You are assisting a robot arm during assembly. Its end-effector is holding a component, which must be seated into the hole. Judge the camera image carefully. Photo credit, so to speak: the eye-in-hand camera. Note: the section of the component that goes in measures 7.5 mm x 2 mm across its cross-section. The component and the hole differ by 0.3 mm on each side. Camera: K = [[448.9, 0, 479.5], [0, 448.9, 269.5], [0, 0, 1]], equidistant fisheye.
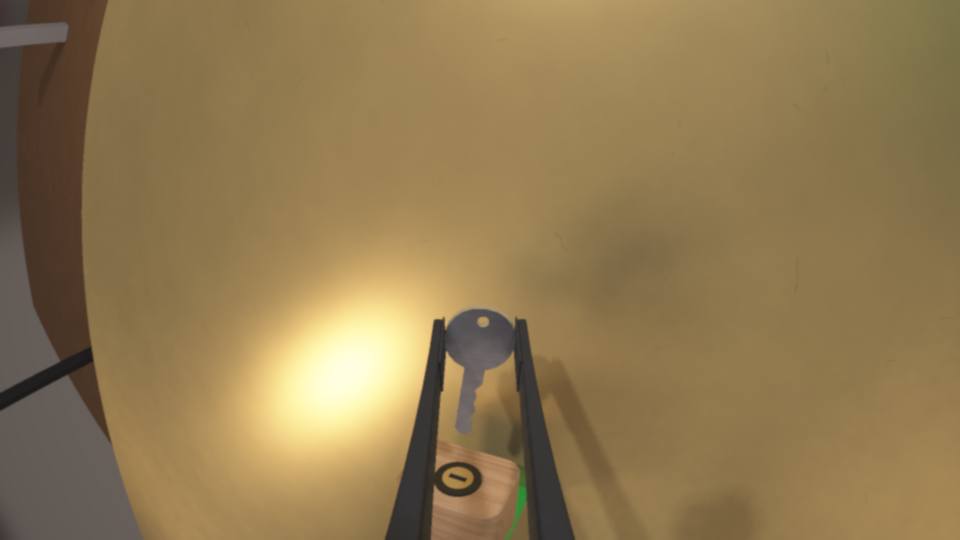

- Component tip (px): [463, 432]
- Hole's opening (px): [457, 477]
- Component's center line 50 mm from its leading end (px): [482, 323]
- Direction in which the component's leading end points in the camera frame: [-0.15, 0.93, 0.34]
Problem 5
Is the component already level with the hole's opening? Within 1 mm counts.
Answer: No
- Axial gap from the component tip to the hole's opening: 27.3 mm
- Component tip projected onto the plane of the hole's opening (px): [463, 479]
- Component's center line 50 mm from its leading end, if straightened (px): [463, 320]
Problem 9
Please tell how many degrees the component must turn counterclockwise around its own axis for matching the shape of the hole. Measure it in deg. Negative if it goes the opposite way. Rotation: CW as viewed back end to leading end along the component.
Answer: -22.9
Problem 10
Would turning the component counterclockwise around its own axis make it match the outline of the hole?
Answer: No
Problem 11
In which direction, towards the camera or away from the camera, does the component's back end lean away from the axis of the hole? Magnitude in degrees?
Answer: Towards, 0.9 deg
